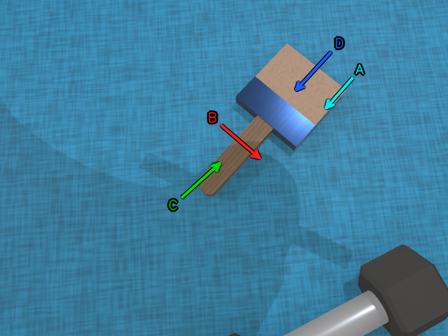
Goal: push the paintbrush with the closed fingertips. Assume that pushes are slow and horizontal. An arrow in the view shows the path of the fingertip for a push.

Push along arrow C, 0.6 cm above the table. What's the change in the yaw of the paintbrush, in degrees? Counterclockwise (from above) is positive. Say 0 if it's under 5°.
0
